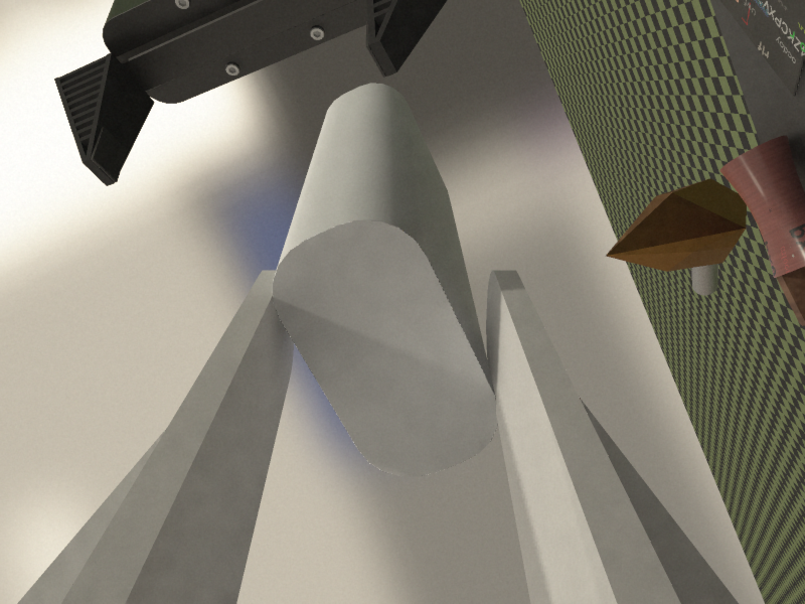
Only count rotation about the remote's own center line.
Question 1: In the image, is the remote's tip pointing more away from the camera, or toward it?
Away
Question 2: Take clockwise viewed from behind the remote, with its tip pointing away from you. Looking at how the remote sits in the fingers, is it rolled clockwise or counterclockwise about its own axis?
Counterclockwise
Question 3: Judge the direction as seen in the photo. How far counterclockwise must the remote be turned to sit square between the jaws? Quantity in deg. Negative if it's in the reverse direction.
-24.9
